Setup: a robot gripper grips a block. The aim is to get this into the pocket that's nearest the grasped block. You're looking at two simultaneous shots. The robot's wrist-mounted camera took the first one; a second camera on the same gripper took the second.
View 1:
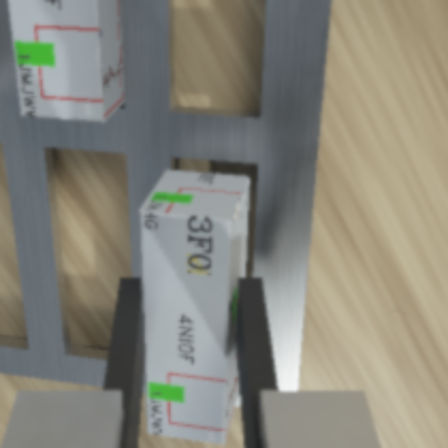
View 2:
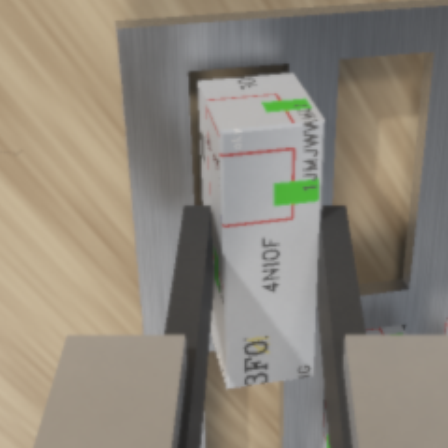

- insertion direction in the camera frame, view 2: [-0.22, -0.53, 0.82]
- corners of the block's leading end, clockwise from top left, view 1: x=169, y=171, x=247, y=177, x=238, y=384, x=172, y=376
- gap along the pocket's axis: 3.6 mm
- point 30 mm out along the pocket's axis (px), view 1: x=178, y=354
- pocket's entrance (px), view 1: x=212, y=275
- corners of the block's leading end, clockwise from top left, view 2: x=200, y=82, x=290, y=74, x=286, y=310, x=209, y=320
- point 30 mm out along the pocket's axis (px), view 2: x=278, y=291
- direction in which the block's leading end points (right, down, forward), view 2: [-0.22, -0.53, 0.82]
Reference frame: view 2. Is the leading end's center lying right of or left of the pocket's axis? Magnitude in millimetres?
0.5 mm right
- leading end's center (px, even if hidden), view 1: x=206, y=285
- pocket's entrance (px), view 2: x=241, y=199
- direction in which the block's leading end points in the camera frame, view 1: [0.22, -0.52, 0.83]
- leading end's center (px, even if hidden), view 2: x=247, y=206
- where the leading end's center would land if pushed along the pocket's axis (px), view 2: x=243, y=197
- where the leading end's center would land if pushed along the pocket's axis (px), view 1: x=210, y=277
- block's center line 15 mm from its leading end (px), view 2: x=265, y=249
